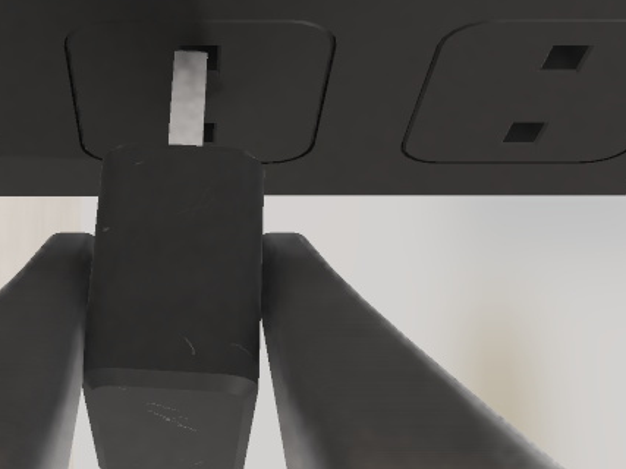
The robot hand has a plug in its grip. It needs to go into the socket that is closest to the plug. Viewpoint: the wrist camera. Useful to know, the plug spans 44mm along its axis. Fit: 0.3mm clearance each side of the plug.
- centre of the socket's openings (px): (198, 99)
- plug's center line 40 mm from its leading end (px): (171, 404)
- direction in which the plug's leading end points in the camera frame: [0.06, -0.85, 0.52]
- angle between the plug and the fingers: 49°
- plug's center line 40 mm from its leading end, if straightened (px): (191, 409)
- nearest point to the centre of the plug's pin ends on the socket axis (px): (198, 111)

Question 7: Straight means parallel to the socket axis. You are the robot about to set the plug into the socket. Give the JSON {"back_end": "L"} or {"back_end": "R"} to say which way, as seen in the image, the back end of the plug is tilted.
{"back_end": "L"}

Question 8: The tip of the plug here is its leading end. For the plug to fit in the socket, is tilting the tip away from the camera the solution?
No

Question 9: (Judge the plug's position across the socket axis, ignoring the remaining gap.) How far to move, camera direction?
2.1 mm away from the camera.

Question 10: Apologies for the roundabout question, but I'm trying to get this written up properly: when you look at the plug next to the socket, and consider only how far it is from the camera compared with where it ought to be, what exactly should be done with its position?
Move it farther from the camera

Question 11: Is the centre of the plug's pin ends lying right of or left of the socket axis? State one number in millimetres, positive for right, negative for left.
-1.1

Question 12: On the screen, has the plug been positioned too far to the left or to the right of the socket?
It has been positioned too far to the left.
